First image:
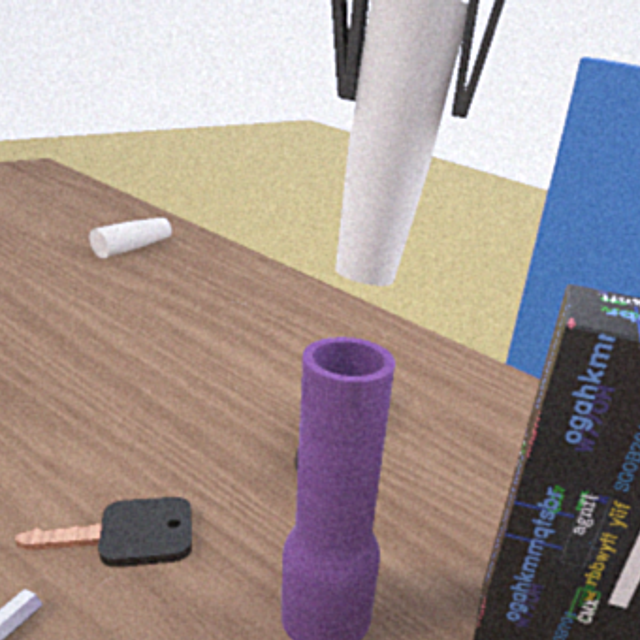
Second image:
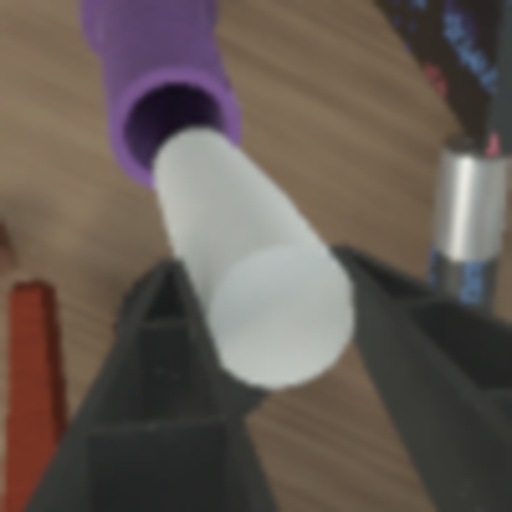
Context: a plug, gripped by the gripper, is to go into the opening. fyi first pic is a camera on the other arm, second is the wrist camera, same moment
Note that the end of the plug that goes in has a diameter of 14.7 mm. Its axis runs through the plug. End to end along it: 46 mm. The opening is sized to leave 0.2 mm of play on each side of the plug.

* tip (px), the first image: (364, 274)
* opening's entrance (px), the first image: (349, 358)
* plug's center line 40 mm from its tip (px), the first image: (414, 34)
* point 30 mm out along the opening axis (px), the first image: (362, 209)
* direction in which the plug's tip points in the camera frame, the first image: [-0.22, 0.83, 0.52]
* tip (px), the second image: (197, 170)
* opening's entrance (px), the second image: (175, 130)
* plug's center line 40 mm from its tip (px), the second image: (269, 294)
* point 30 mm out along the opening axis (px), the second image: (196, 222)
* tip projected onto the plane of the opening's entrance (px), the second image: (184, 120)
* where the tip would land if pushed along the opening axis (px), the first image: (357, 356)
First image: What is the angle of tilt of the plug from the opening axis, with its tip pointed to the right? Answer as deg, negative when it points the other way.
-6
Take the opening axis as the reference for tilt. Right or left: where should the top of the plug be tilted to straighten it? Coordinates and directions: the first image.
left
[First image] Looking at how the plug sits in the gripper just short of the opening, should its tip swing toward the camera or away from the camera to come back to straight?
Its tip should swing 4° away from the camera.
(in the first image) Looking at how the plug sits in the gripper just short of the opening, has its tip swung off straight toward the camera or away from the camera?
Its tip has swung 4° toward the camera.
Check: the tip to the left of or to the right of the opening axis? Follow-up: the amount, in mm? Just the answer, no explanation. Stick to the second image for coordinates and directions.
right, 2 mm
